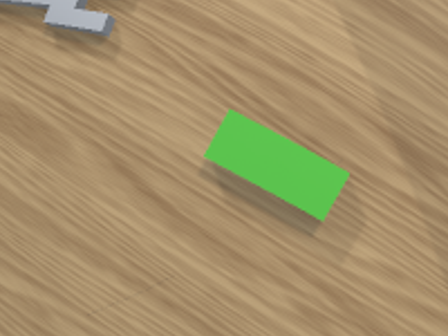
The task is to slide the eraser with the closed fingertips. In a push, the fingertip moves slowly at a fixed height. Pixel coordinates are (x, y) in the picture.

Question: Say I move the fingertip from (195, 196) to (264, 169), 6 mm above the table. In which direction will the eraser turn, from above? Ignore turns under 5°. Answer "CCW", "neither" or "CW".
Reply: CW
